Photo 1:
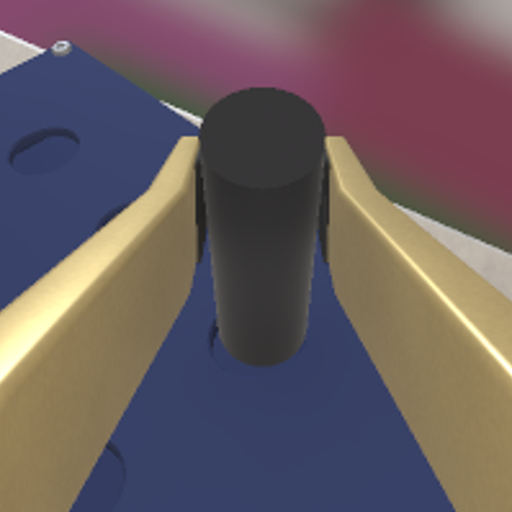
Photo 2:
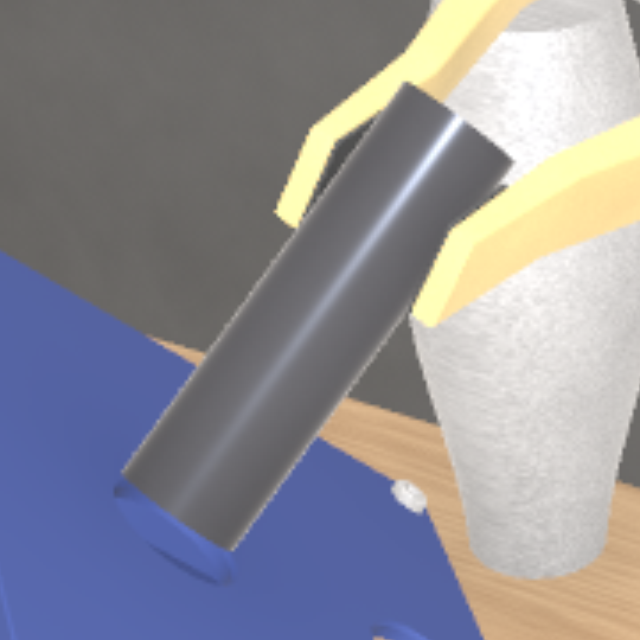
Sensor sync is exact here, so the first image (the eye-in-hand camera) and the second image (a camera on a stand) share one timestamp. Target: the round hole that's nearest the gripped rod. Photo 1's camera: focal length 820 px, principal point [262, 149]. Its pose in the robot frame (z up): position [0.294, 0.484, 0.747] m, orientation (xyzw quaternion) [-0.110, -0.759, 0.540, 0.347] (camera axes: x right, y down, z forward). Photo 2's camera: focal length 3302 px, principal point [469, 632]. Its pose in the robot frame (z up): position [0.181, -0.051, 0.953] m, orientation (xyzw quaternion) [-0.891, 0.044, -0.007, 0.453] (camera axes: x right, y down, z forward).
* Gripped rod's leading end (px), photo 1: [262, 324]
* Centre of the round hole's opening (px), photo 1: [256, 335]
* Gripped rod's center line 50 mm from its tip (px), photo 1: [262, 207]
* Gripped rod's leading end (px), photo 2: [177, 511]
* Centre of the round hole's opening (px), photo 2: [176, 532]
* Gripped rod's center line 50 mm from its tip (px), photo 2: [374, 239]
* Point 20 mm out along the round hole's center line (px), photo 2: [257, 434]
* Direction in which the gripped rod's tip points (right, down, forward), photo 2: [-0.59, 0.80, 0.07]
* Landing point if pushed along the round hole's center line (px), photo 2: [165, 525]
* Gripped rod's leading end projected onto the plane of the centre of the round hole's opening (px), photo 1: [263, 332]
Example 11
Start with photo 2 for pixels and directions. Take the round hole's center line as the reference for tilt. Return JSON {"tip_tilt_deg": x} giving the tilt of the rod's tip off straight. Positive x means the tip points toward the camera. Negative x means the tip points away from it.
{"tip_tilt_deg": 15}
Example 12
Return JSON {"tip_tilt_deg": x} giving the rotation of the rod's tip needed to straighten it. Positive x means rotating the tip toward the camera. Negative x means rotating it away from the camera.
{"tip_tilt_deg": -15}
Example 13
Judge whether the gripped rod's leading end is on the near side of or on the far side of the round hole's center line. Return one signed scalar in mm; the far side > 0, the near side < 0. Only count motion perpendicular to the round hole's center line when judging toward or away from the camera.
-0.5
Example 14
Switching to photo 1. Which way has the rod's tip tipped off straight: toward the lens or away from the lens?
Away from the lens, by 15°.
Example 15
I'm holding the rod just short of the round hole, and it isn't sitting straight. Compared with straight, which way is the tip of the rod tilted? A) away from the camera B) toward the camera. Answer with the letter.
A
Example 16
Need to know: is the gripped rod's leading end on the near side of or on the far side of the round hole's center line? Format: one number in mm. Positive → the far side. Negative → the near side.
0.6
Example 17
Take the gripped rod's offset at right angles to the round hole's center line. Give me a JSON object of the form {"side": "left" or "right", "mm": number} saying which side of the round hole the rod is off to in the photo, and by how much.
{"side": "right", "mm": 1.8}
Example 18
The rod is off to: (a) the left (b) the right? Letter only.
b
